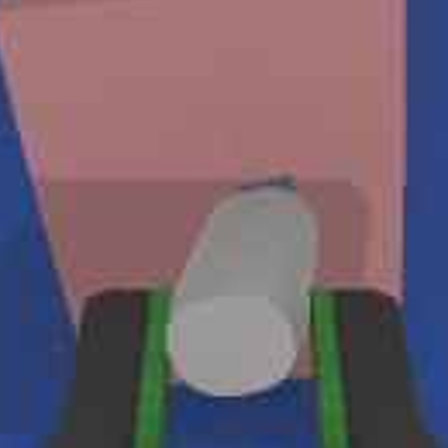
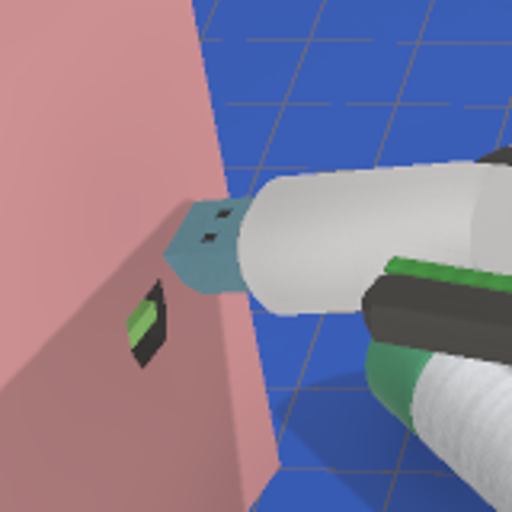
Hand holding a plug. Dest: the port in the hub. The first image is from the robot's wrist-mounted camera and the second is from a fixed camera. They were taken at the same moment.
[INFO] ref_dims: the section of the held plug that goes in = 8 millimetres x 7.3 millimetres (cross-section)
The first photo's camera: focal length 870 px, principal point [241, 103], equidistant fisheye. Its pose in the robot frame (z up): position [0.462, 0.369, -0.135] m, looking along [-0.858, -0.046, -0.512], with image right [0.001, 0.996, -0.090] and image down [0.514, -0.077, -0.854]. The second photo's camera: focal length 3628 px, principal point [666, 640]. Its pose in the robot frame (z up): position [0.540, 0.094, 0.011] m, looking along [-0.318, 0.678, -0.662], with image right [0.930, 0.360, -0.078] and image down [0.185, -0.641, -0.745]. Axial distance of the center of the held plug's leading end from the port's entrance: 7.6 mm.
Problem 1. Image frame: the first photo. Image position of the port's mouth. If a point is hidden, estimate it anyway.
[272, 230]
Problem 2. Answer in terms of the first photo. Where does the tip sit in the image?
[270, 203]
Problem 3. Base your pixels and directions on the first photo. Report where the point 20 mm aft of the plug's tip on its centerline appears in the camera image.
[255, 258]
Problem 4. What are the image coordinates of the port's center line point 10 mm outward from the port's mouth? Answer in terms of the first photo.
[274, 272]
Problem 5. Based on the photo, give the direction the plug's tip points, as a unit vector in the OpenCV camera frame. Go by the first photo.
[0.13, -0.23, 0.97]
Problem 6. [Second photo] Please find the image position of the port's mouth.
[148, 327]
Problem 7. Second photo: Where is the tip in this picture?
[194, 252]
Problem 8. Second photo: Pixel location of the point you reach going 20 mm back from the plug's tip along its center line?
[337, 242]
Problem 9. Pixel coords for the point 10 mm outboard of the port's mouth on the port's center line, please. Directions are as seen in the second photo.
[229, 341]
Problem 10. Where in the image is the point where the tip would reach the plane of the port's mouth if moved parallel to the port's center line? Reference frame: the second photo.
[132, 241]
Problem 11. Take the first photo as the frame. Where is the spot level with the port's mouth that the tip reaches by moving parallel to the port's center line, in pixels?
[269, 173]
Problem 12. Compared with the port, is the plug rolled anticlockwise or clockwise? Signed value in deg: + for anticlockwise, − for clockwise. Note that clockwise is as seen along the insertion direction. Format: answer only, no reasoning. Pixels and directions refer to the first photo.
12
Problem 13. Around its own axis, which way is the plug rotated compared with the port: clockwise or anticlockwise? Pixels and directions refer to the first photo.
anticlockwise
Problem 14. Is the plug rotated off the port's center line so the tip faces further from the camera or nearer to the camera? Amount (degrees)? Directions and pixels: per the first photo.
18° further
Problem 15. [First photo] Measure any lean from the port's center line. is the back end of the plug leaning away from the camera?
no
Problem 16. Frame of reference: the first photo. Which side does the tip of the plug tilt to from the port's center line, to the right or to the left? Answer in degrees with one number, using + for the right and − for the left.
6
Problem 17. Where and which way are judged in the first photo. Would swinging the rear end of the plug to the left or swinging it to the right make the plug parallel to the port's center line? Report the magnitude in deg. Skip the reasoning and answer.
6° right
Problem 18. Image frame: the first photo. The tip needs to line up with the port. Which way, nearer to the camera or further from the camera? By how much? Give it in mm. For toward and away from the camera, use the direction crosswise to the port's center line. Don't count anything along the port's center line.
11.3 mm further
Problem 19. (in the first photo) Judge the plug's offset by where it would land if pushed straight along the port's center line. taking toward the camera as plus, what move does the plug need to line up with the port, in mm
-11.3 mm
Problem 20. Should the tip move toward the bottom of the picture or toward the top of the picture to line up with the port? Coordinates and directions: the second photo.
down
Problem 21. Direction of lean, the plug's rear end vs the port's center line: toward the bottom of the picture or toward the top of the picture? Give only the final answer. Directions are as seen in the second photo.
up
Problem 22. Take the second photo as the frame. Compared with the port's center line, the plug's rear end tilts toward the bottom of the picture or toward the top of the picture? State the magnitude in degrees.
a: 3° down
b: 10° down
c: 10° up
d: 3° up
c
